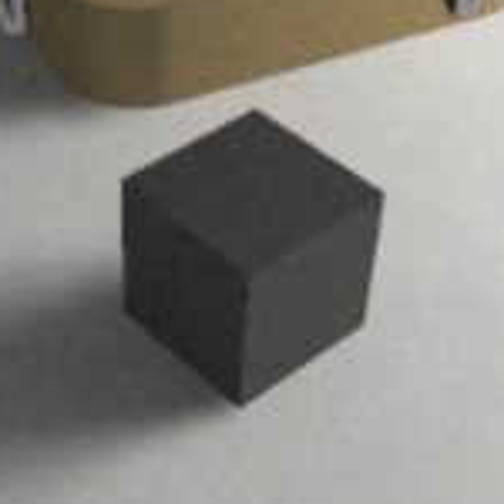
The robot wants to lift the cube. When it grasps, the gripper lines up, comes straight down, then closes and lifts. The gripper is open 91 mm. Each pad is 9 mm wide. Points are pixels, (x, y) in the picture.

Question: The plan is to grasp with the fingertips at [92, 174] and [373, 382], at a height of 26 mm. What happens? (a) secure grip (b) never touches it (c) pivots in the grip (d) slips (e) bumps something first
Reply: a
